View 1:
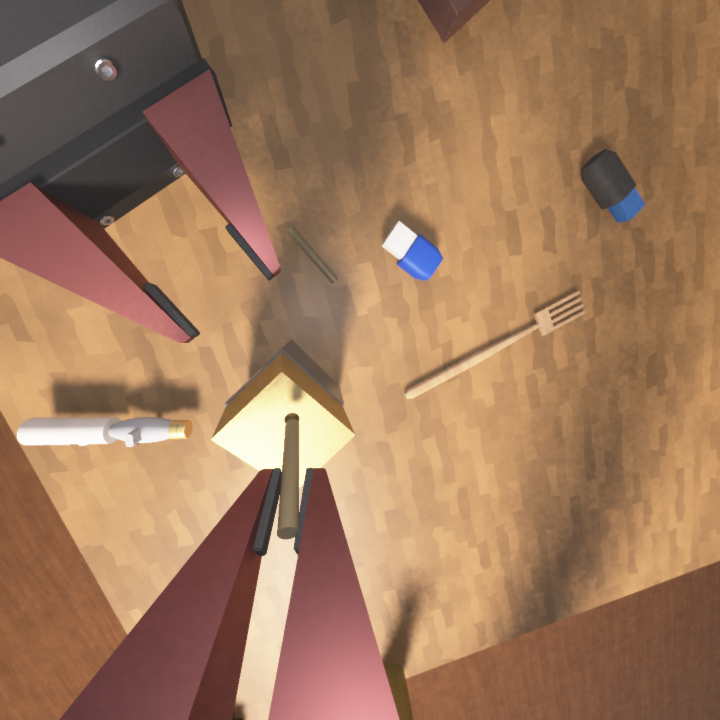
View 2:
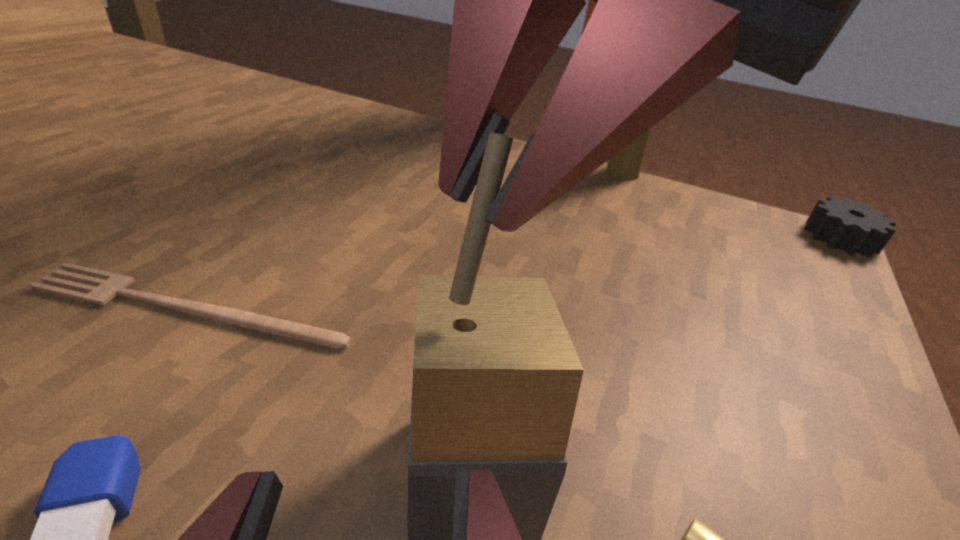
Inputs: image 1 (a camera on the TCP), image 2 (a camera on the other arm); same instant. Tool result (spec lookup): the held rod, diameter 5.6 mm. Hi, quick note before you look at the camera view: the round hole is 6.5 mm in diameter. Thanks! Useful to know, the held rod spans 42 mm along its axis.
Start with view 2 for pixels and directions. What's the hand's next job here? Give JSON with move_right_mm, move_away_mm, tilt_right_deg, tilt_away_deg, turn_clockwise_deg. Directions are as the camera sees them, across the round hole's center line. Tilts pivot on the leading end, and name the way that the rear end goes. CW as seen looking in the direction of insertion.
{"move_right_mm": 1.8, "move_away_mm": 2.1, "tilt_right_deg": -9, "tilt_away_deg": -7, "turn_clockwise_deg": 0}
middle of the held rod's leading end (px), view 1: (292, 424)
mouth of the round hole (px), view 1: (292, 419)
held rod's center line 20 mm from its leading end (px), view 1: (290, 465)
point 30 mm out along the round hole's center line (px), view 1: (294, 465)
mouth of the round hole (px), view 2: (464, 325)
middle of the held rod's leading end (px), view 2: (459, 299)
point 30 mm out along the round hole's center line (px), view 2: (472, 219)
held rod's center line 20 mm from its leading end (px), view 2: (478, 225)
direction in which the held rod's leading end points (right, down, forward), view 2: [-0.24, 0.91, 0.34]
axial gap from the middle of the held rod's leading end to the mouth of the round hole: 9 mm
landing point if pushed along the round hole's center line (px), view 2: (457, 329)
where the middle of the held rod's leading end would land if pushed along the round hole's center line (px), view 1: (292, 413)
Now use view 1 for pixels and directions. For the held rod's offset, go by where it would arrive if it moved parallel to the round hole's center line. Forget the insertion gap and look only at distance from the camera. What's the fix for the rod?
Move it away from the camera.
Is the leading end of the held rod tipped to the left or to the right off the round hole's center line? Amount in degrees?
3° right
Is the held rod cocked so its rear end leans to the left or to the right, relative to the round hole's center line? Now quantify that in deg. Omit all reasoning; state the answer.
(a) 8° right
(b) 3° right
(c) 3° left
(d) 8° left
c
